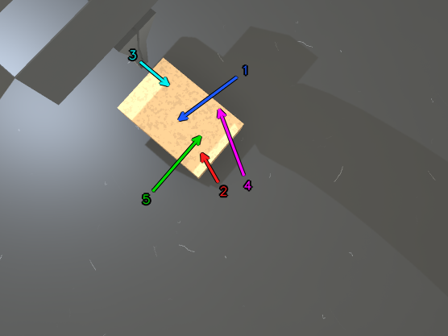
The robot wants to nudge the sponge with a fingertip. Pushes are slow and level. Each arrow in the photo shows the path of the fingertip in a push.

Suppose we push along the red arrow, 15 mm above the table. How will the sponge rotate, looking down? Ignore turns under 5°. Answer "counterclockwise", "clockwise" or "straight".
straight

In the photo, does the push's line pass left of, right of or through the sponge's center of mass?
Through it

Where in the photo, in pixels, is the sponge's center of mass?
(181, 119)

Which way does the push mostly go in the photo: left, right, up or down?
up

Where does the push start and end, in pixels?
From (217, 181) to (202, 154)
